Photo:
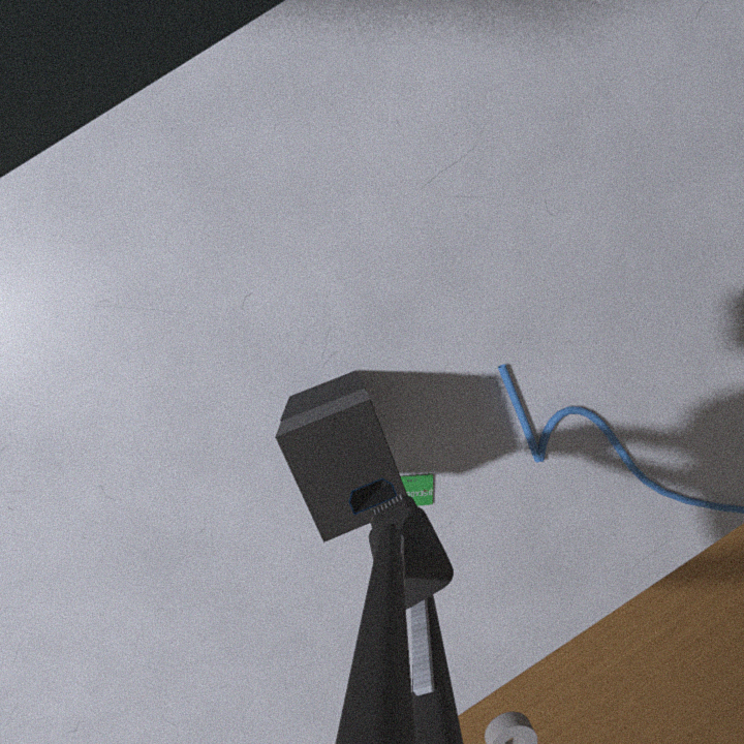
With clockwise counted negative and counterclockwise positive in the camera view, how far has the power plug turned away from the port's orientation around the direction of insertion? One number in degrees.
+8°
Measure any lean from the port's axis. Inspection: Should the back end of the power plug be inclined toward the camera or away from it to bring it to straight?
The back end should be inclined 2° toward the camera.
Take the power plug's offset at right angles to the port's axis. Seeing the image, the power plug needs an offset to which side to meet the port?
The left
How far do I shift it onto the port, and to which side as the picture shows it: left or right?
7 mm to the left
